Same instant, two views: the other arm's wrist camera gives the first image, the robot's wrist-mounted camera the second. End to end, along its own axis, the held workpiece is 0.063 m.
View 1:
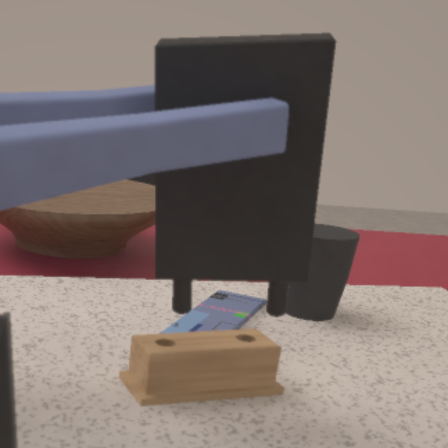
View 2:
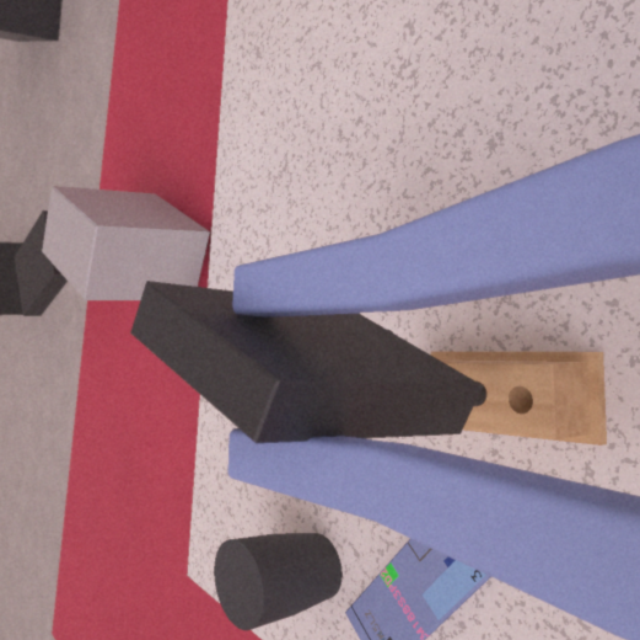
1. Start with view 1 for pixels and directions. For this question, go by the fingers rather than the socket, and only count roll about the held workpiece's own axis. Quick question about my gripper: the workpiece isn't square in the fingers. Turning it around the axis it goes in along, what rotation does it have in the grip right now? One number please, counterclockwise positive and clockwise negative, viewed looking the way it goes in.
-26°
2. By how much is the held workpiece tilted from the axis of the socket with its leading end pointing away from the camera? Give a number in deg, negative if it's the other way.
7
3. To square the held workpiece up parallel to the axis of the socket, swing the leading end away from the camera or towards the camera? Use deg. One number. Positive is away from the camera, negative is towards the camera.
-7
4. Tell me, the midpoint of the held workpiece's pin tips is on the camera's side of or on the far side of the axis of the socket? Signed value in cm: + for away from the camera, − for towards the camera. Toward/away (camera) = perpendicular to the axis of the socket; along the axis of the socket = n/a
-0.55
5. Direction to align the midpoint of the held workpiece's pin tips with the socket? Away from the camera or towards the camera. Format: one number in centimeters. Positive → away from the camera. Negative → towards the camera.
0.55
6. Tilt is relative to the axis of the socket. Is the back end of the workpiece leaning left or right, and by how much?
Left, 5°
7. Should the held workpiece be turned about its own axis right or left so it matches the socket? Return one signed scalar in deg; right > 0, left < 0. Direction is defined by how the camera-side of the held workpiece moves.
26
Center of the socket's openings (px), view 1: x=206, y=340
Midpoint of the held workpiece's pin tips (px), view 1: x=228, y=312
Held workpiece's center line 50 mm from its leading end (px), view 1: x=240, y=104
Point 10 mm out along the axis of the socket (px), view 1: x=211, y=305
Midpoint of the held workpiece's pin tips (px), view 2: x=430, y=365
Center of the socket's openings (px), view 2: x=471, y=396
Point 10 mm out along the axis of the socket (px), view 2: x=438, y=400
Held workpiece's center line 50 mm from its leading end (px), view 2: x=254, y=357
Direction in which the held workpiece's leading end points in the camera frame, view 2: [0.78, 0.06, 0.62]
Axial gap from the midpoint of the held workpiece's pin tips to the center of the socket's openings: 1.04 cm
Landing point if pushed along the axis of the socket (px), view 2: x=463, y=363
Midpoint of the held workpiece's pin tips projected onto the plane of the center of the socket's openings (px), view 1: x=222, y=349
